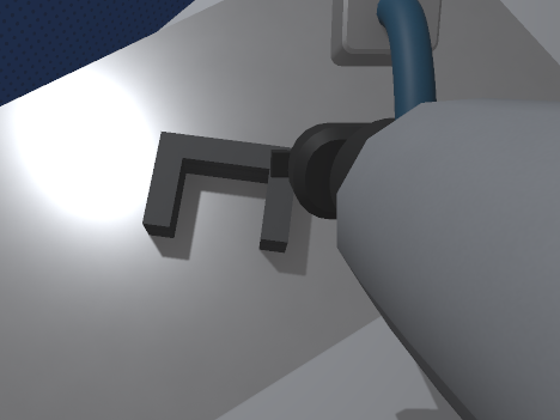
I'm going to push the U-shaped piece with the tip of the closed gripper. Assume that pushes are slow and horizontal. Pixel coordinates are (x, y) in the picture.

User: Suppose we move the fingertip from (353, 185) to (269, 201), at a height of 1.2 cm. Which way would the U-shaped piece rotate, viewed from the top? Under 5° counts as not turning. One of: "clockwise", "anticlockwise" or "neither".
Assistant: clockwise
